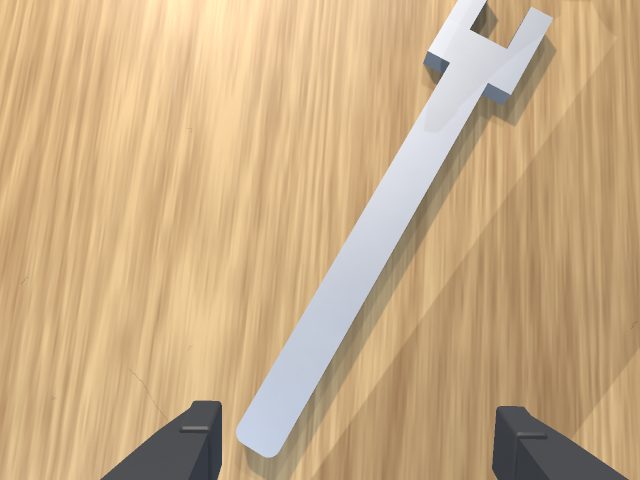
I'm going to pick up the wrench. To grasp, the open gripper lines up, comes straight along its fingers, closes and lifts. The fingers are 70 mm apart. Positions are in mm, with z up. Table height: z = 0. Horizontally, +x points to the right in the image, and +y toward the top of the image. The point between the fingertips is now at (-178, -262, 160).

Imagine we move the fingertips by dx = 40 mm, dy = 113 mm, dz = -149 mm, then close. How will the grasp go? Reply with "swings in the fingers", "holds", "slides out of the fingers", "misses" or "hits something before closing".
slides out of the fingers

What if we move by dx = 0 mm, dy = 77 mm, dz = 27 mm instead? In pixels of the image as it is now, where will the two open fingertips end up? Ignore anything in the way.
(215, 110) and (509, 117)

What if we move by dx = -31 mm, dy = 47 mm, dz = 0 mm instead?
(115, 253) and (372, 259)

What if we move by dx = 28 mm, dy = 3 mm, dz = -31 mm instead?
(328, 410) and (551, 414)

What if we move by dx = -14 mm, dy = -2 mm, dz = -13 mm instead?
(180, 434) and (430, 439)
